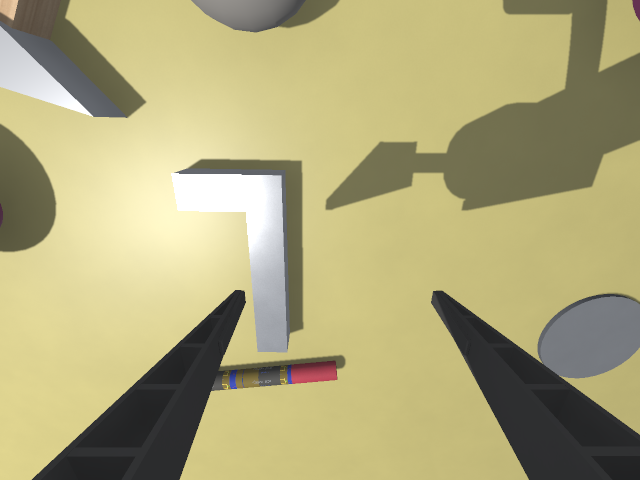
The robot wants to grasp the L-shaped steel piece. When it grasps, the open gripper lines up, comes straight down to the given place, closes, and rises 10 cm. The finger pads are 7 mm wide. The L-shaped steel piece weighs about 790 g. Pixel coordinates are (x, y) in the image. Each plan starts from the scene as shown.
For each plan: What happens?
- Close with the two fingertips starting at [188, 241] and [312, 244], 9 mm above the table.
It's held firmly, and lifts cleanly.
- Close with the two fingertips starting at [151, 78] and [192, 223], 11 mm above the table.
A finger catches its edge, and pushes it aside.
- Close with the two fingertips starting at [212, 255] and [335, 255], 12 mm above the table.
It's held firmly, and lifts cleanly.
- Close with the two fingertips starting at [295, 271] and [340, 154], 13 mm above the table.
The fingers miss it, and close on air.
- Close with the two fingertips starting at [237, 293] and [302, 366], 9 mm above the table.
A finger hits the marker on the way in.
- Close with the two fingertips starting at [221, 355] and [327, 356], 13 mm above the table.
The fingers miss it, and close on air.
